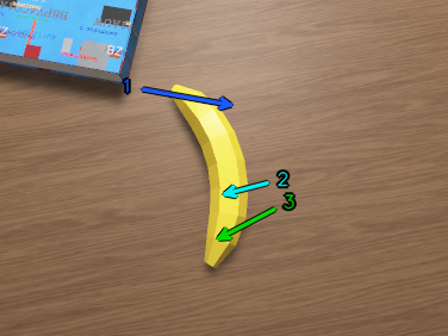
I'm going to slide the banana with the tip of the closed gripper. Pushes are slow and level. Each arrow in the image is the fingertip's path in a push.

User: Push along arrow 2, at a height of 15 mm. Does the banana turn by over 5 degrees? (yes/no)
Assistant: yes
